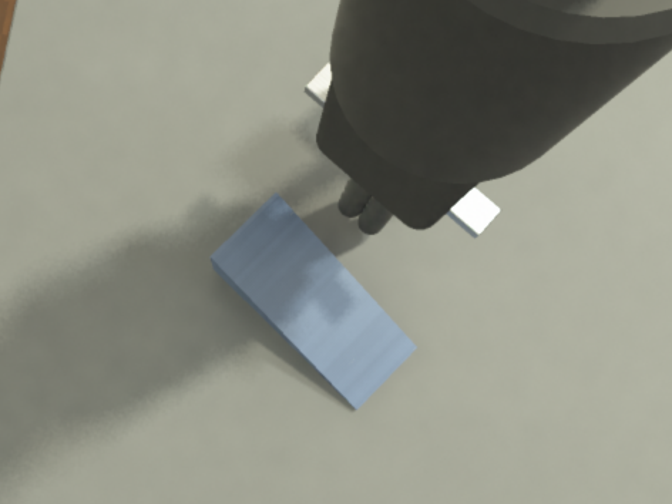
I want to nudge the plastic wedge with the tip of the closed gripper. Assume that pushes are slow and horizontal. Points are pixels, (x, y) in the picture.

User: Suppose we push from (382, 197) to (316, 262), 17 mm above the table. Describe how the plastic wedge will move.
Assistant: It slides along with almost no turn.
